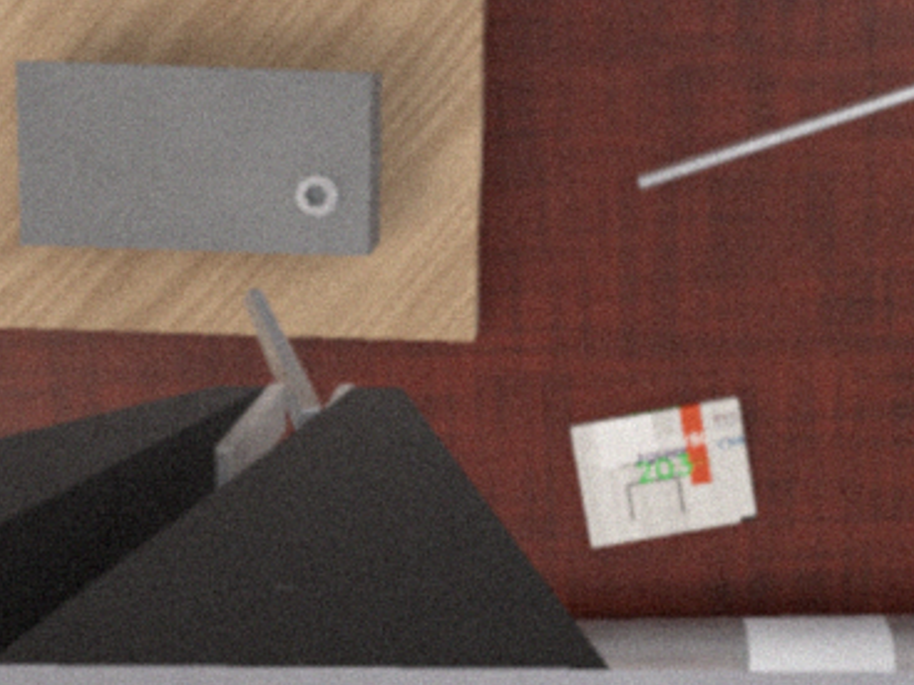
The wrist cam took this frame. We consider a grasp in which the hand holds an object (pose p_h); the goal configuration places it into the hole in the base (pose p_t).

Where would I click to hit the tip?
(254, 298)
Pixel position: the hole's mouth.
(315, 195)
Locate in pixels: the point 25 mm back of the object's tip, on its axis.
(274, 342)
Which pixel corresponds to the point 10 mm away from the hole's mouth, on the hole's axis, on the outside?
(303, 202)
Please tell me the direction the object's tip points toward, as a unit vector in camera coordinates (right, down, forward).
[-0.33, -0.14, 0.93]
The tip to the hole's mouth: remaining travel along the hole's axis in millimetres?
Can't tell exactly from nearly end-on: roughly 27 to 48 mm. A look from the side would help.
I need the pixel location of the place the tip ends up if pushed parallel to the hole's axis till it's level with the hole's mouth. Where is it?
(315, 249)
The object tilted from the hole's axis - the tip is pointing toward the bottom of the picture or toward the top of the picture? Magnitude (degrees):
Up, 0.7°
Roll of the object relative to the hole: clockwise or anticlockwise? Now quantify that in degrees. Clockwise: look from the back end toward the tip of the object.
Hard to tell from this view: somewhere between 12.0° clockwise and 20.0° anticlockwise. I'd look again from closer, or from another side.
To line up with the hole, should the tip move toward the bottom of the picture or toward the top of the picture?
Up
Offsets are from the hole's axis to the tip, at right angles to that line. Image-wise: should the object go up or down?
Up
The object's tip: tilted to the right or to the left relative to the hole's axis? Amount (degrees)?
Left, 18.4°
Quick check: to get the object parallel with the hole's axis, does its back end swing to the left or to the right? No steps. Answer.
Left
